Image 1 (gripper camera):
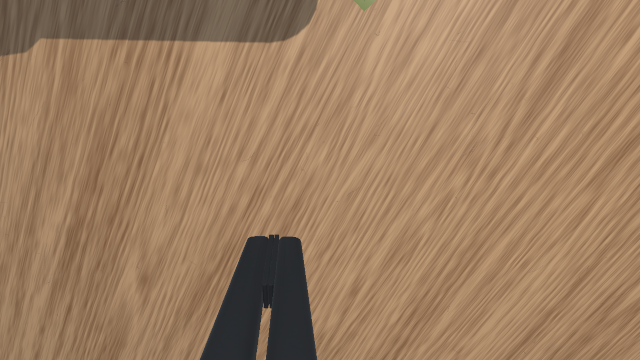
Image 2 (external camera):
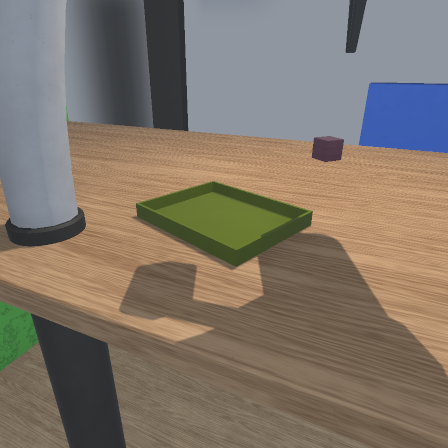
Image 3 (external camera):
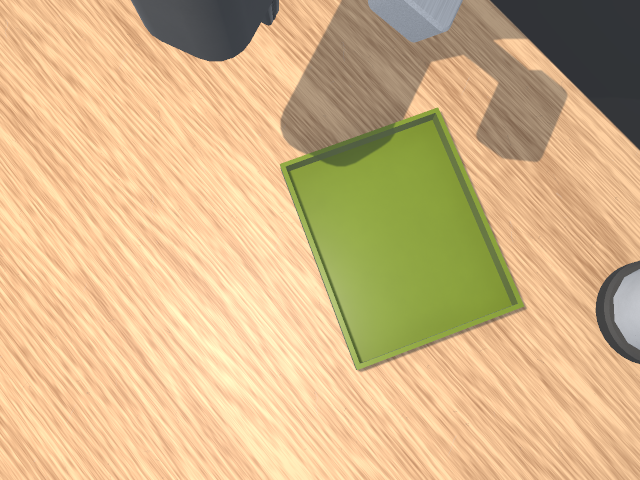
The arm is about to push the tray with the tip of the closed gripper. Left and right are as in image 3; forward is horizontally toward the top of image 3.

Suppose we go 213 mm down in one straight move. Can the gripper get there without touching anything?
No.
